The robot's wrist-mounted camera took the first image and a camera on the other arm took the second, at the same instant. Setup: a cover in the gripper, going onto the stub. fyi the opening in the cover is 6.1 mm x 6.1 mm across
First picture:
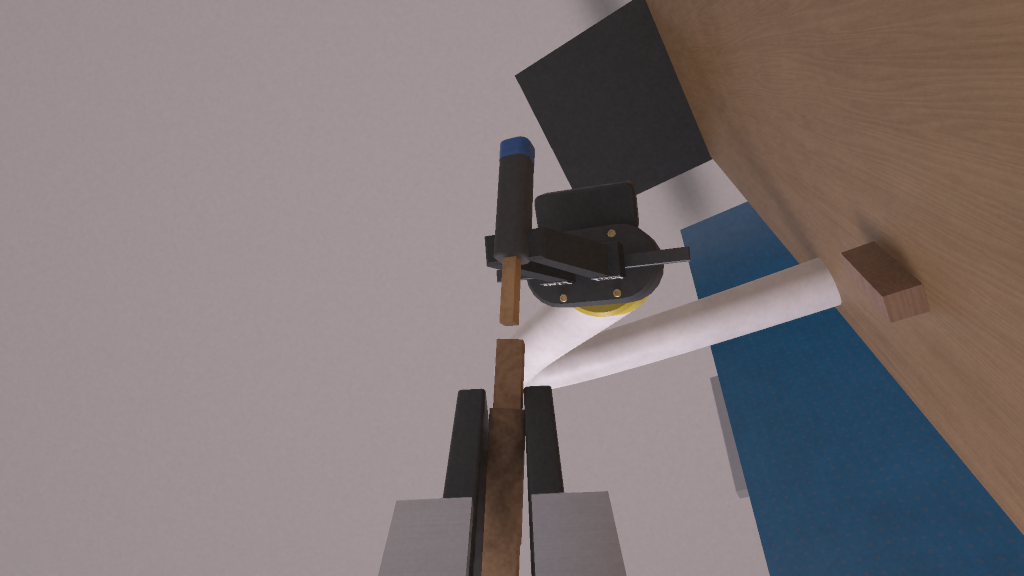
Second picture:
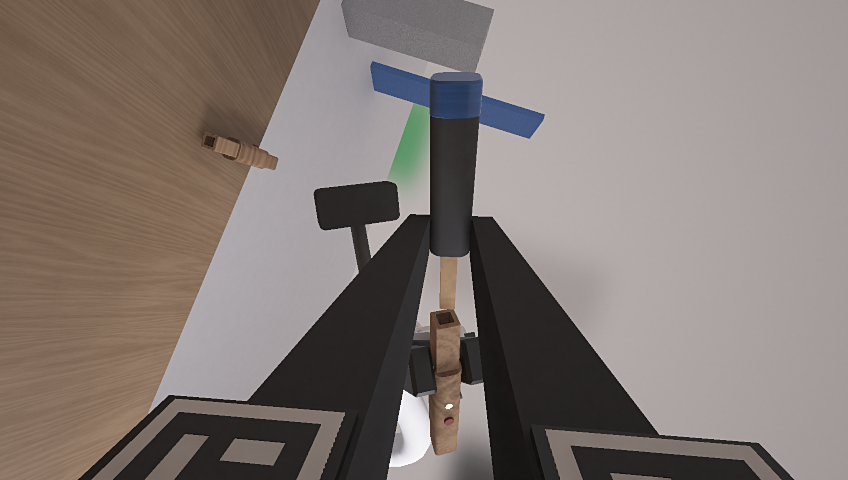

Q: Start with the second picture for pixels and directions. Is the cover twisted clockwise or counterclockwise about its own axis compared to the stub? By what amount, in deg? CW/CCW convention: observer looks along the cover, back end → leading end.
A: 18.8° clockwise
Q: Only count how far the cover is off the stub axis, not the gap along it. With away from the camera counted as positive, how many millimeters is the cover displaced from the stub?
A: -1.2 mm
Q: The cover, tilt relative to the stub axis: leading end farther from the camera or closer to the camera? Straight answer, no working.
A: Farther
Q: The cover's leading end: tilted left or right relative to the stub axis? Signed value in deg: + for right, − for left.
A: -0.9
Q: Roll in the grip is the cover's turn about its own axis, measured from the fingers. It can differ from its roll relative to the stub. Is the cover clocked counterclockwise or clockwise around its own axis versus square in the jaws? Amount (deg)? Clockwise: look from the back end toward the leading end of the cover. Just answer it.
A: 3.3° counterclockwise
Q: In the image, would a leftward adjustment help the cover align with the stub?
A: No
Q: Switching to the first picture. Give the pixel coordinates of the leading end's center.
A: [511, 341]
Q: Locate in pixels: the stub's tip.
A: [509, 323]
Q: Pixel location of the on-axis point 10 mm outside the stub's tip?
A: [507, 349]
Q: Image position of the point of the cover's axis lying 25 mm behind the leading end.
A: [508, 409]
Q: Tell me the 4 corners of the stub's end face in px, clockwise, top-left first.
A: [498, 322], [512, 321], [519, 325], [505, 326]
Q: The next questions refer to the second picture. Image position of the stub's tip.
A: [447, 303]
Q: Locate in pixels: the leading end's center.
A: [444, 318]
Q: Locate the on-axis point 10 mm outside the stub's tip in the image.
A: [446, 322]
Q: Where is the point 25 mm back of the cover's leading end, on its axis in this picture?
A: [444, 361]
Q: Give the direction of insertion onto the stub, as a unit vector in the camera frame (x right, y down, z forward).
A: [-0.02, -0.82, -0.57]
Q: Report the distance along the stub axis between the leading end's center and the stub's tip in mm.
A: 6.5 mm
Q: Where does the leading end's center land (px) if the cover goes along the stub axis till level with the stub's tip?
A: [445, 305]
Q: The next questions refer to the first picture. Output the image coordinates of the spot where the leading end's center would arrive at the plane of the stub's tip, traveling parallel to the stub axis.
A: [511, 324]
